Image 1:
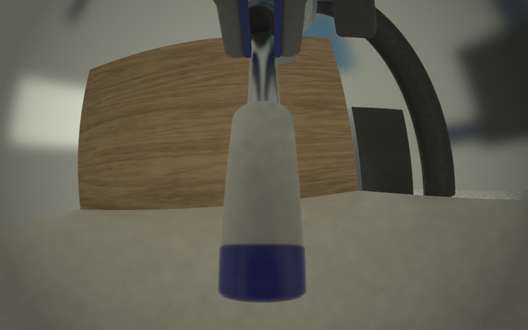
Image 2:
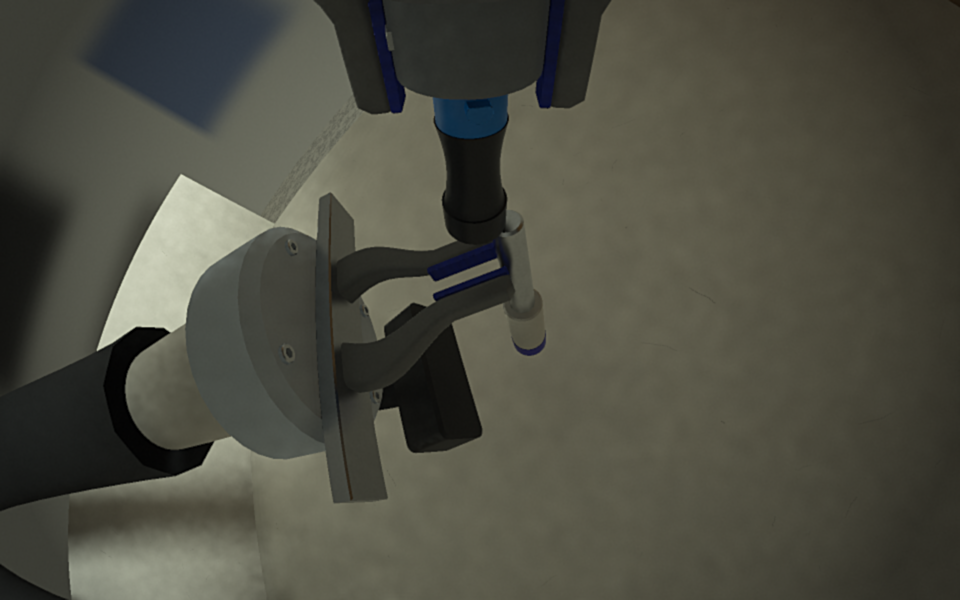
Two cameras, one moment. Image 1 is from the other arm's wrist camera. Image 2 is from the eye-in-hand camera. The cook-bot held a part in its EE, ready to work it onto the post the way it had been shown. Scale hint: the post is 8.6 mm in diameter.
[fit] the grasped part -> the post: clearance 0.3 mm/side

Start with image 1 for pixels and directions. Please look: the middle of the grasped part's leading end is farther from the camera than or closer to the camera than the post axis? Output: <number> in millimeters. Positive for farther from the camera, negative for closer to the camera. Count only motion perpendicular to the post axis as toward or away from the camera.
-7
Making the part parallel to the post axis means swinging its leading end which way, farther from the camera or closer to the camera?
Farther
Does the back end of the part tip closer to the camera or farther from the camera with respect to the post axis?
Farther
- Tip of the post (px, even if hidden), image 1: [263, 40]
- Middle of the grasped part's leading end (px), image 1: [257, 23]
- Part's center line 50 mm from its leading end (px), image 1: [267, 9]
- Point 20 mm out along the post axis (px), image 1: [263, 23]
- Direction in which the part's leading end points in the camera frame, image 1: [-0.09, 0.78, -0.62]
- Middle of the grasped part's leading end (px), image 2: [475, 220]
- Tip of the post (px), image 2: [505, 221]
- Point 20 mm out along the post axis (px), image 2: [491, 157]
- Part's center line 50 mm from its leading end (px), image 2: [467, 12]
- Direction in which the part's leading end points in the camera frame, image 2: [0.01, 0.44, 0.90]
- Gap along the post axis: 1 mm
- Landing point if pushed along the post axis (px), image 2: [476, 224]
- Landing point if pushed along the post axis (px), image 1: [257, 25]
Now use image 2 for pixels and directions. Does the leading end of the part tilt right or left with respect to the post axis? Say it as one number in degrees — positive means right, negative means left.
-10
